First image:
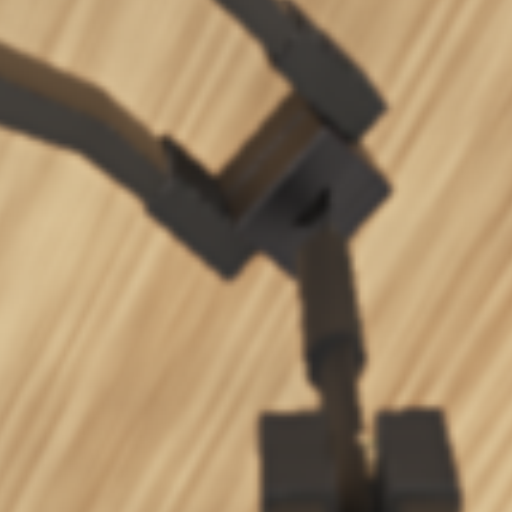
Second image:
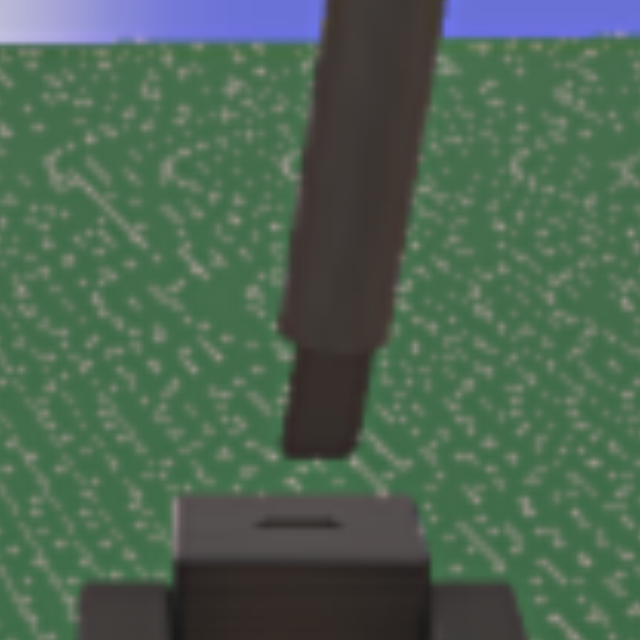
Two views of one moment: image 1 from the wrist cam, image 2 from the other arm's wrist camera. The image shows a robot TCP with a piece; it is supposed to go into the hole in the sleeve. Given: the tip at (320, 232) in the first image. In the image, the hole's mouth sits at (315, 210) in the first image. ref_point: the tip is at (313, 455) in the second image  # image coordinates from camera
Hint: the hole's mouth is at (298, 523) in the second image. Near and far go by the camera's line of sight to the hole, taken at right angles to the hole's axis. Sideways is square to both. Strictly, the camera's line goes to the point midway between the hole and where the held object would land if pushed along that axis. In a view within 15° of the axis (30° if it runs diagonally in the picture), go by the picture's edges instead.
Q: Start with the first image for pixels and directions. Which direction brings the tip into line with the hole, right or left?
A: right

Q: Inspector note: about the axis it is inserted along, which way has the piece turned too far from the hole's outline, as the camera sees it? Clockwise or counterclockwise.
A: counterclockwise

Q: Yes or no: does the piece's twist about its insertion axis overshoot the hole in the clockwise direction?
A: No
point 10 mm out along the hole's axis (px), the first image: (329, 235)
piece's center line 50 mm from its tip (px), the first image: (338, 393)
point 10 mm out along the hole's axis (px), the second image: (301, 398)
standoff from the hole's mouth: 5.3 mm
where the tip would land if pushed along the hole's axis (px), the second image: (311, 520)
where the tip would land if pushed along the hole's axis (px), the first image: (313, 219)
